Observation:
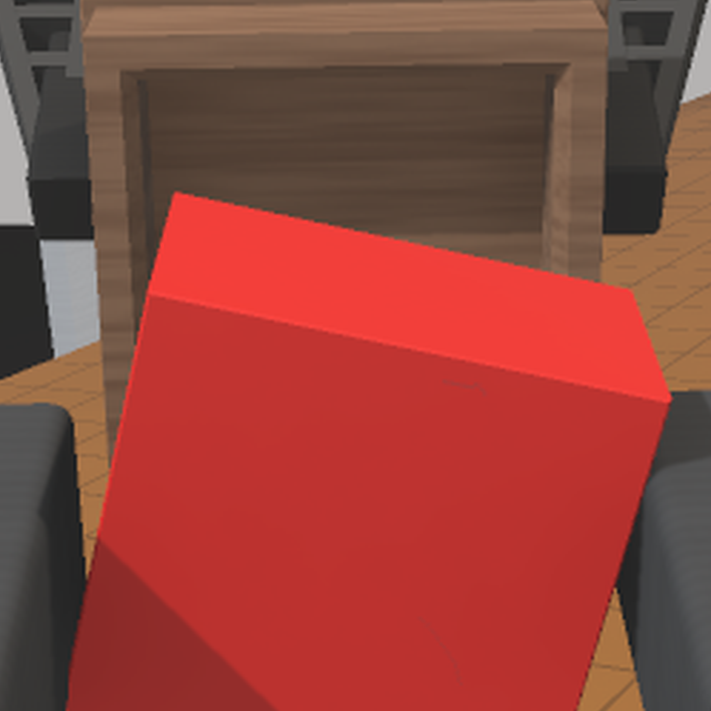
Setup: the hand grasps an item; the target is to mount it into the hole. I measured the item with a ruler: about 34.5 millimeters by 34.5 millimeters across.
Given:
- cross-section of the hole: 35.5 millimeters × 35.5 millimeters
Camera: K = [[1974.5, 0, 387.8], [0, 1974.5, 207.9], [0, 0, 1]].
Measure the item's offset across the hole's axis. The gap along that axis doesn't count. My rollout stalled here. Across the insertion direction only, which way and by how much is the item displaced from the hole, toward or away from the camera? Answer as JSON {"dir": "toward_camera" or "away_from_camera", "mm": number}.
{"dir": "away_from_camera", "mm": 4.3}

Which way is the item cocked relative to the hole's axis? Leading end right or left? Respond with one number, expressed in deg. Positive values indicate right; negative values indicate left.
+1

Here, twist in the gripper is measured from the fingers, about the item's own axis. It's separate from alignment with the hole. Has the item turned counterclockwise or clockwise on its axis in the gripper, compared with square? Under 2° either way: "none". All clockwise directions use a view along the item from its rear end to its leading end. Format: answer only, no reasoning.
Clockwise

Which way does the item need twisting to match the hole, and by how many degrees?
Counterclockwise, 14°

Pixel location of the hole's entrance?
(350, 277)

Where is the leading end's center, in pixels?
(353, 448)

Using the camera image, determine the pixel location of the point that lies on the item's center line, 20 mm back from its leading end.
(353, 579)

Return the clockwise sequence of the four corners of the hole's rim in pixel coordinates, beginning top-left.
(136, 84), (556, 77), (549, 456), (156, 464)

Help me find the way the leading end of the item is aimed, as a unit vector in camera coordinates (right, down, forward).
[-0.02, -0.32, 0.95]

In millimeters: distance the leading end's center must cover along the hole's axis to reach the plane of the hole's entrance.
24.9 mm

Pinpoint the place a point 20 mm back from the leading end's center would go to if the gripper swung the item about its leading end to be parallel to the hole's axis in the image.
(356, 581)

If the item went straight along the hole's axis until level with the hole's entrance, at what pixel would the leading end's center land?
(350, 322)
